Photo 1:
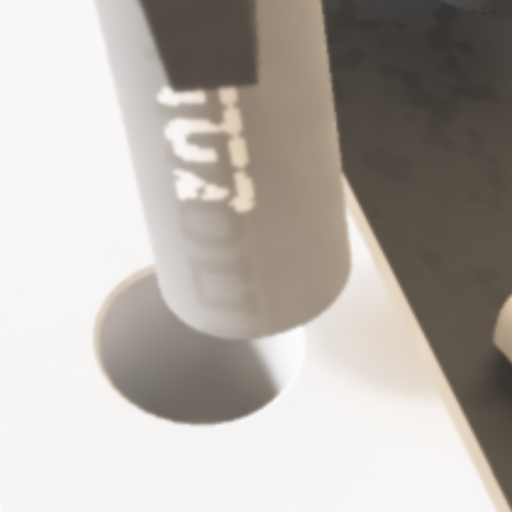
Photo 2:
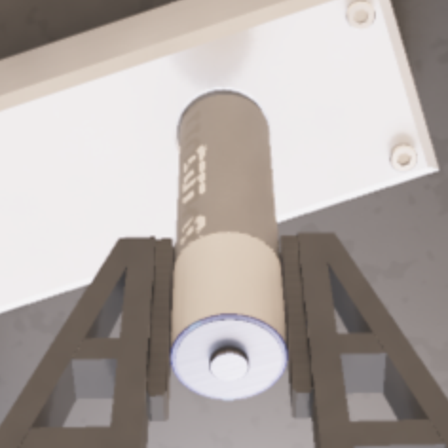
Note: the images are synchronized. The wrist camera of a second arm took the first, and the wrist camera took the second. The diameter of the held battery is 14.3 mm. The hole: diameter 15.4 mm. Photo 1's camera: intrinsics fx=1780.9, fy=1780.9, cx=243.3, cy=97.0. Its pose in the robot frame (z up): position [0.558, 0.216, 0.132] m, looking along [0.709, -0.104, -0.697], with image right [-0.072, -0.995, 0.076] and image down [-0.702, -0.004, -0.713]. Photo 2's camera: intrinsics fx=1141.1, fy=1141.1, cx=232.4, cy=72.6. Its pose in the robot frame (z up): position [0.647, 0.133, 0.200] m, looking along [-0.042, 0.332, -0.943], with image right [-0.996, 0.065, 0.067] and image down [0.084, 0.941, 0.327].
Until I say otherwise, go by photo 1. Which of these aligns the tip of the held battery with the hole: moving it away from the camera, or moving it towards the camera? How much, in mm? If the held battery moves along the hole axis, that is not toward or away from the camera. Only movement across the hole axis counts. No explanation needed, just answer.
0 mm
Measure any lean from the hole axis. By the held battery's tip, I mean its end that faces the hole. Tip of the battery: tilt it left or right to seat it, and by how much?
Left by 12°
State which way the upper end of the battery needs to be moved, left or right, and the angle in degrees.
Right, 12 degrees
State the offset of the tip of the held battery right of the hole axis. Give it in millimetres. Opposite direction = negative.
4
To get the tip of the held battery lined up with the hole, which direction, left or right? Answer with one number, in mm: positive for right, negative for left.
-4
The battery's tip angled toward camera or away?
toward
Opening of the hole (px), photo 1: (199, 338)
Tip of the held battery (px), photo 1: (255, 268)
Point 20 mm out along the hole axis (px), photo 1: (216, 158)
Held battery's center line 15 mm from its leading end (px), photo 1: (229, 117)
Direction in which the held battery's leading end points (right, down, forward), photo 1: [0.13, 0.74, 0.66]
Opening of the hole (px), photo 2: (222, 132)
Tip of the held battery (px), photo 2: (224, 131)
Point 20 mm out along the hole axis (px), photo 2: (230, 182)
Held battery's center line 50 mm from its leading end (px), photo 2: (229, 359)
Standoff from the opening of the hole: 8 mm
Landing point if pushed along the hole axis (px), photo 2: (221, 112)
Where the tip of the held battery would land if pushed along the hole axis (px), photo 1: (246, 339)
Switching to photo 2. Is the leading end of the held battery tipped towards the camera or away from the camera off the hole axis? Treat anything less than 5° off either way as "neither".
Towards
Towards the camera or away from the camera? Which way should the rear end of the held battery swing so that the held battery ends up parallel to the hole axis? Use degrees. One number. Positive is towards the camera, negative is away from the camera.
11
